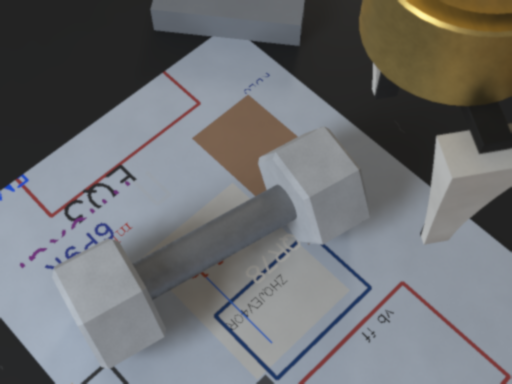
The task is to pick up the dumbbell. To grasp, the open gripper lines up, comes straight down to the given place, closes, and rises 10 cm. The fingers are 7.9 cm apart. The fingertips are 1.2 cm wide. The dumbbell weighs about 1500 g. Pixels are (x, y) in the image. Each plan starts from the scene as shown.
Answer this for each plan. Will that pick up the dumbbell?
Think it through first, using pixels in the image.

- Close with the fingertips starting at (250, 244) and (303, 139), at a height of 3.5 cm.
Way in: a finger hits the dumbbell at (313, 130).
Answer: No

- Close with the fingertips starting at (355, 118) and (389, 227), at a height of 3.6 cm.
Way in: clear.
Between the pads: nothing. They close 0.2 cm to the side of it.
Answer: No
